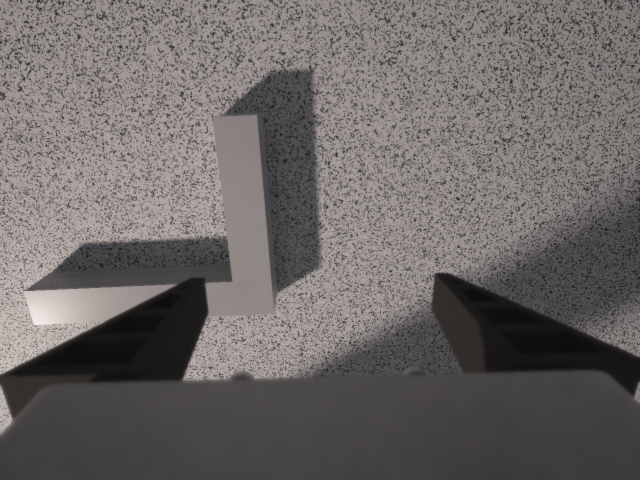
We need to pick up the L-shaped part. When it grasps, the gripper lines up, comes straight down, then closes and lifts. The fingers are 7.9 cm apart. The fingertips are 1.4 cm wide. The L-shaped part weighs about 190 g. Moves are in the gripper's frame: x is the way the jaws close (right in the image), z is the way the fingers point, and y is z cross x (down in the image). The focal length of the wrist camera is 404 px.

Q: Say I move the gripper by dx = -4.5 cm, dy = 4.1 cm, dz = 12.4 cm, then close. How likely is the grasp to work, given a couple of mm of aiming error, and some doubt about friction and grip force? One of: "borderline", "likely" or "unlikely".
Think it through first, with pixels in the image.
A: Open fingertips: (189, 264) and (307, 262)
Their height above the table: 2.6 cm
Way in: clear.
The fingers overlap it by 0.5 cm from their tips.
Width at the pads: 2.5 cm
Once gripped, the pads press on it head-on.
Weight: about 190 g
Center of mass: (192, 257), 4.2 cm horizontally from the middle of where it's gripped
The pads can hold that.
Answer: likely
